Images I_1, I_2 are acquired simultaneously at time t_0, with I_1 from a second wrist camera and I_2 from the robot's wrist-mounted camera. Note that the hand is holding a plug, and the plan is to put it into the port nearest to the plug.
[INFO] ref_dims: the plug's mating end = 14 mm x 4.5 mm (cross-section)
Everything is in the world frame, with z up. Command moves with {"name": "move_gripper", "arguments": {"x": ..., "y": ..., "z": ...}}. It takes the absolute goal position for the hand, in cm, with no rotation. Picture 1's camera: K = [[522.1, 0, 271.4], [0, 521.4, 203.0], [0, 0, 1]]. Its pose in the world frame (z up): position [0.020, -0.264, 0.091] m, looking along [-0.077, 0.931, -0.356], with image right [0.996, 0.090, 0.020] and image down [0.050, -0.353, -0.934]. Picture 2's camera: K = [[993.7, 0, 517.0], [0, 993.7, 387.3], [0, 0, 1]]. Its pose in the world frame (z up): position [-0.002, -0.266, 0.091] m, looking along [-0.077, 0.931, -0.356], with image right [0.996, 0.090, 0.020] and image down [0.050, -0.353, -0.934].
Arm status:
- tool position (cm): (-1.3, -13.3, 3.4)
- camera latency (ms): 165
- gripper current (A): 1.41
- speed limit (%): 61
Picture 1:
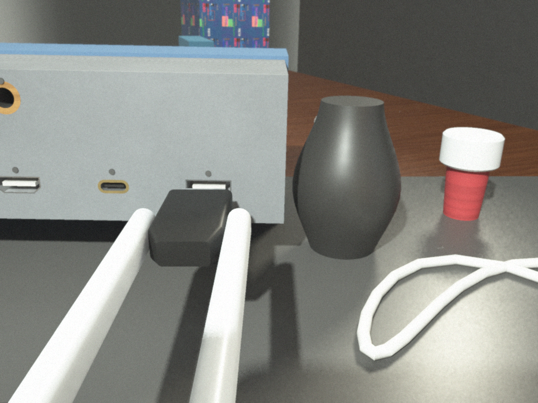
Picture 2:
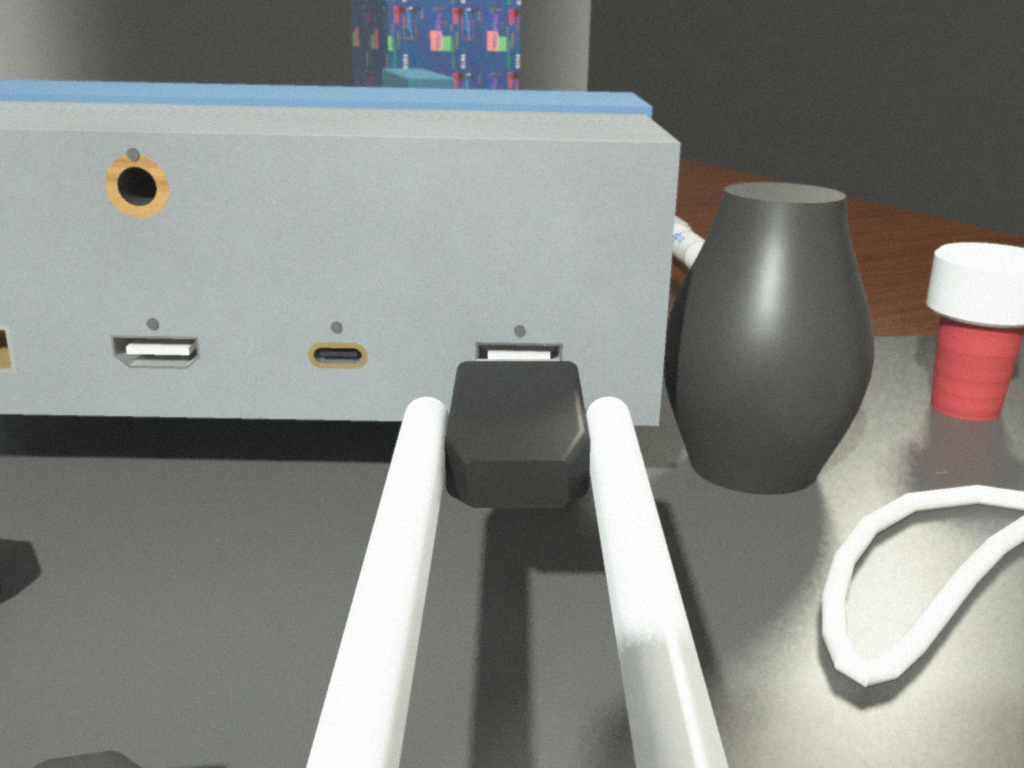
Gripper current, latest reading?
1.41 A
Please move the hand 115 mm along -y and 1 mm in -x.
{"name": "move_gripper", "arguments": {"x": -1.4, "y": -24.8, "z": 3.4}}
